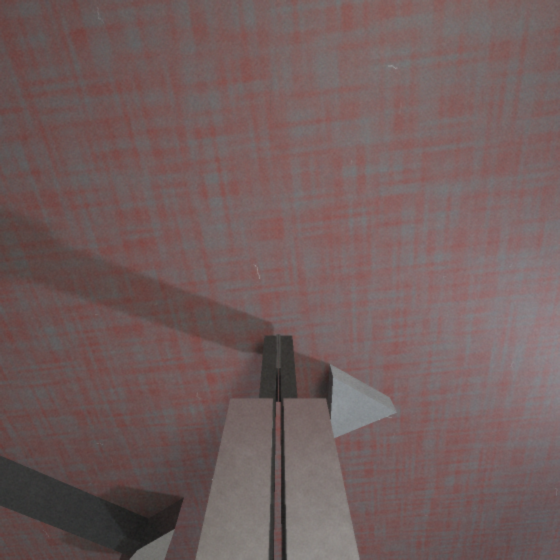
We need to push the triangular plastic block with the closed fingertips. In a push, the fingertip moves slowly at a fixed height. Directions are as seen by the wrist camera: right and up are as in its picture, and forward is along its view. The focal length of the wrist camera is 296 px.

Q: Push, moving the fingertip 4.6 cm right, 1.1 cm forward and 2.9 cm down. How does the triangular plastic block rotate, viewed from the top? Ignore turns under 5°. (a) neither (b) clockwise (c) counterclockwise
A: b

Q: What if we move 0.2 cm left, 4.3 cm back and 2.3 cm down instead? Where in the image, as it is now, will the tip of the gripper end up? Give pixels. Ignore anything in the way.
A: (273, 424)
